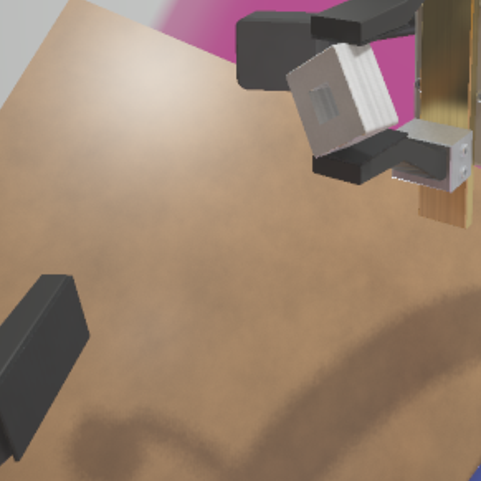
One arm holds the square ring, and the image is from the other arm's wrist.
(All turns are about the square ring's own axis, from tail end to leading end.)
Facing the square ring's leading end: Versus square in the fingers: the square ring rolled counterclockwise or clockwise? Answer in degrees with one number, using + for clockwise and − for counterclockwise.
-32.0

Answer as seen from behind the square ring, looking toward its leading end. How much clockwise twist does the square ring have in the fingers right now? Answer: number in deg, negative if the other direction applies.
+32.0
